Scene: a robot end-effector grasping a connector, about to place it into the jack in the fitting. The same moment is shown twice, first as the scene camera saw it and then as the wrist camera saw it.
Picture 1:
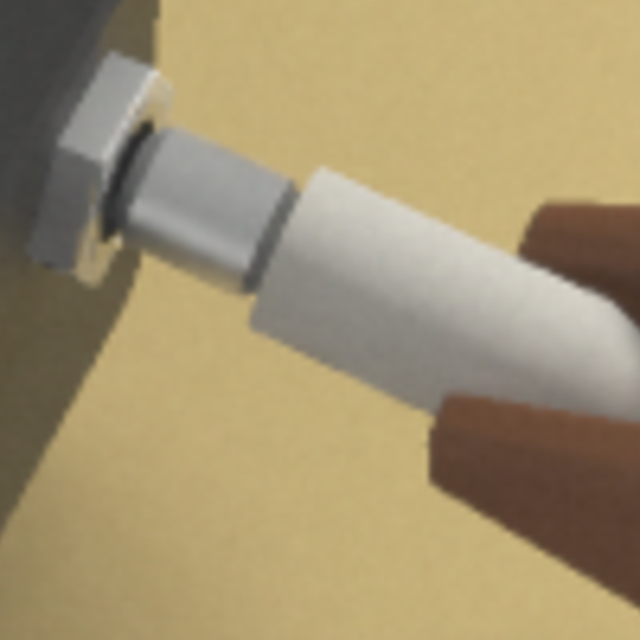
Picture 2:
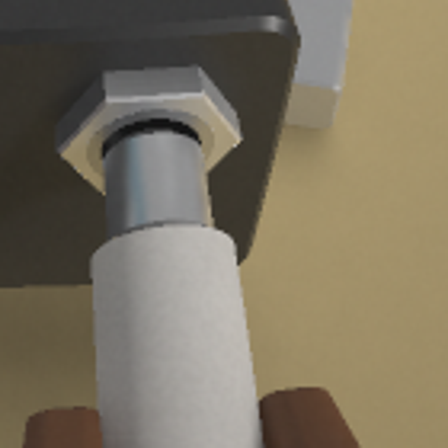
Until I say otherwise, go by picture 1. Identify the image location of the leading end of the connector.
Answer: (132, 175)

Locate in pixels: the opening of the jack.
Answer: (126, 180)

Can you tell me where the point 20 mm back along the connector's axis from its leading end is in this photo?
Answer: (351, 278)

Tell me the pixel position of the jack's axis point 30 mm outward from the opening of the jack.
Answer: (460, 316)

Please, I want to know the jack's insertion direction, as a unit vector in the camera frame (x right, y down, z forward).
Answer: [-0.89, -0.32, 0.31]

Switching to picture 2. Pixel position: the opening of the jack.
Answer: (150, 149)

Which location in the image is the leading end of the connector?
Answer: (151, 147)

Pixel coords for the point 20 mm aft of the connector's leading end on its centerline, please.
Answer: (168, 308)

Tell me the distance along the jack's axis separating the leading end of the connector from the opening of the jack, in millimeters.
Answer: 0.5

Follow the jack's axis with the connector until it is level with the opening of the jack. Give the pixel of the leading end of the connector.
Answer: (150, 143)

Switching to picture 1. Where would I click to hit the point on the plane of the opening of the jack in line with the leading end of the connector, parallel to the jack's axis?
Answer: (127, 172)

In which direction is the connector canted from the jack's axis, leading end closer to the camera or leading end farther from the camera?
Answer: closer

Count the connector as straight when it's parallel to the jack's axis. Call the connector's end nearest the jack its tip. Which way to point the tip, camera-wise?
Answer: Away from the camera.

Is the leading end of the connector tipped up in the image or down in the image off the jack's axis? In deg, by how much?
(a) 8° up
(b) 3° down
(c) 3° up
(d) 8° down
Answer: c

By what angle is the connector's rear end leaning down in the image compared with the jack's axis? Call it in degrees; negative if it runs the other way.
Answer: +3

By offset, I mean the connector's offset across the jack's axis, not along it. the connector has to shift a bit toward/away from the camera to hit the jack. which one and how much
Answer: away, 0.9 mm

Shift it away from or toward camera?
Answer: Away

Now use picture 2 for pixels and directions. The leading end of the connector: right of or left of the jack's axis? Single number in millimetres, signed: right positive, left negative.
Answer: +0.1
